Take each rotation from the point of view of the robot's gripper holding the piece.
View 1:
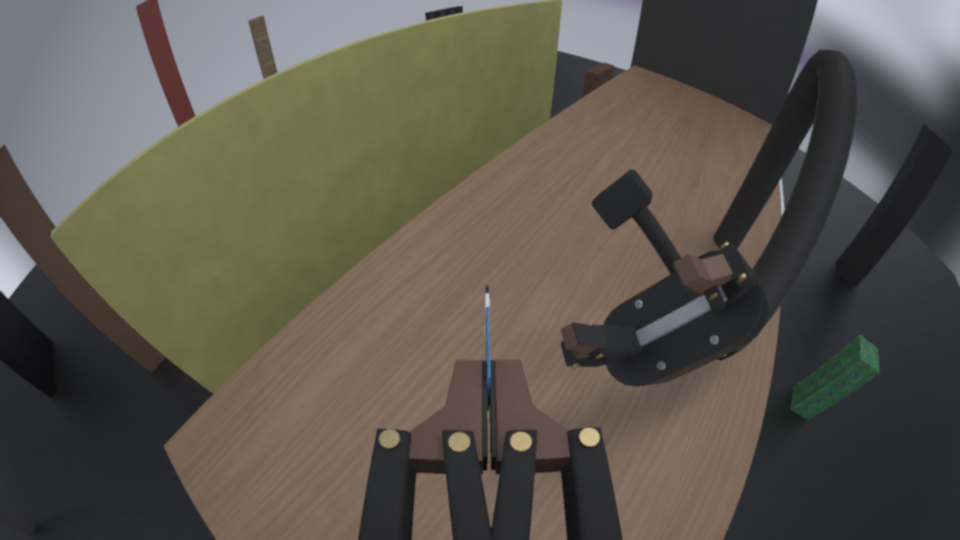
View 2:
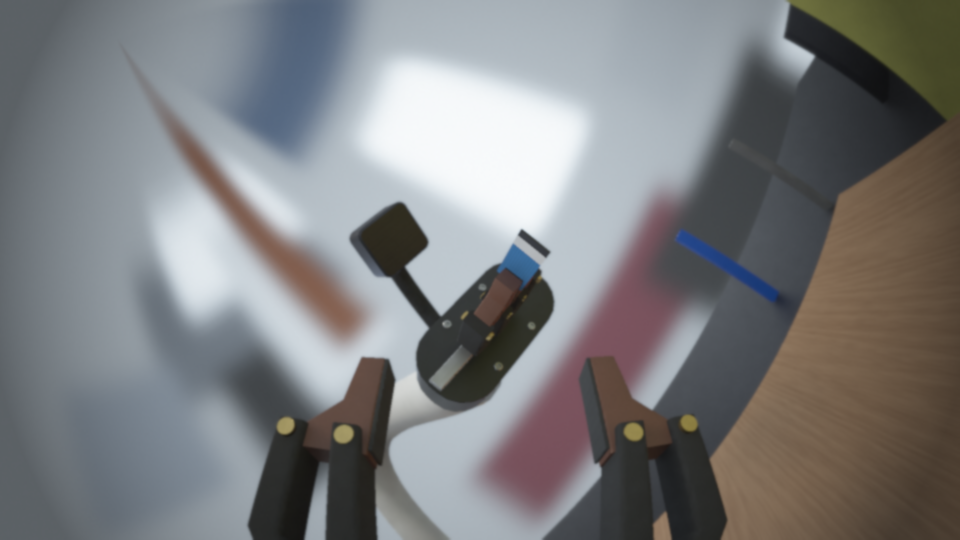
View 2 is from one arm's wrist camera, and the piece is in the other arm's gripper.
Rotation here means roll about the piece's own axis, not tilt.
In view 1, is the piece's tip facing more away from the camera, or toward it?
away
